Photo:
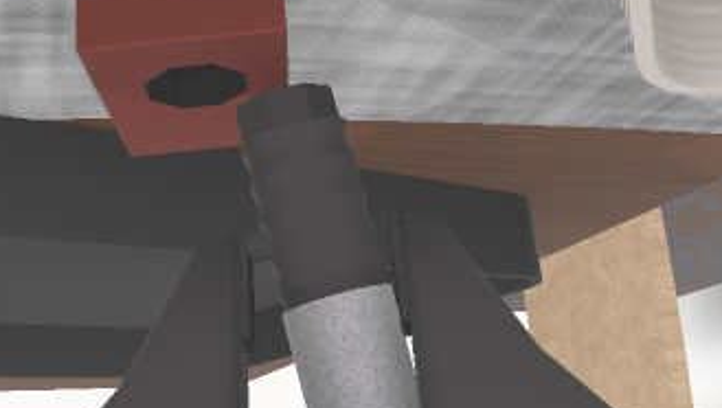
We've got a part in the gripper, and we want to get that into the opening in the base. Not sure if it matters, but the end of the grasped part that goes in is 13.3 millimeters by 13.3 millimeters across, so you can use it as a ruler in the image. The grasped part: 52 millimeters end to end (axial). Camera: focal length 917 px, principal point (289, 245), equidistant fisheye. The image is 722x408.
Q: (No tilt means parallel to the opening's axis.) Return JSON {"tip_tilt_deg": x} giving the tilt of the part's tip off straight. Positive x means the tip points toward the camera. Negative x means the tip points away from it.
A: {"tip_tilt_deg": 6}
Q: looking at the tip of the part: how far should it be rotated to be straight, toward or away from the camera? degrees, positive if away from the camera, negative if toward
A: +6°
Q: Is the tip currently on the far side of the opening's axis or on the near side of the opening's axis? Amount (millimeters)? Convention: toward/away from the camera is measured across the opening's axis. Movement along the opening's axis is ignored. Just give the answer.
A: Near side, 2.5 mm
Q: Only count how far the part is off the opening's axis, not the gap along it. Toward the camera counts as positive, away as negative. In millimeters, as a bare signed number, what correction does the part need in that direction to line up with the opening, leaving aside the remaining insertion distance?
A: -2.5
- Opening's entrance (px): (196, 87)
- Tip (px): (282, 101)
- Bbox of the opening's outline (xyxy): [145, 64, 247, 108]
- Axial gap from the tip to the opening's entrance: 4.3 mm
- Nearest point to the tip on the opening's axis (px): (198, 115)
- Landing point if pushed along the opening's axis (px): (279, 73)
